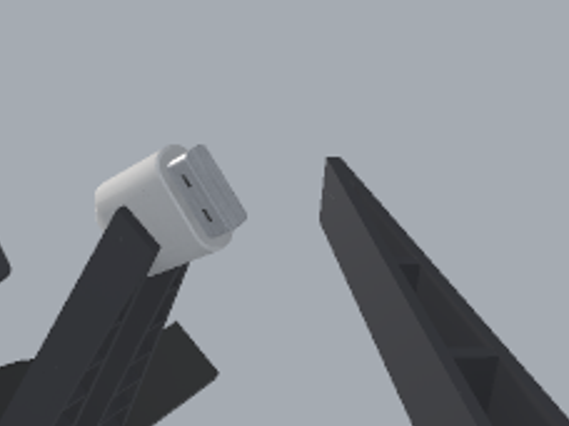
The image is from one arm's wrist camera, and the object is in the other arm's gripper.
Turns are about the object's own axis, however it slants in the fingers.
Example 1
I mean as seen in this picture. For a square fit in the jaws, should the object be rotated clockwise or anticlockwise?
Clockwise
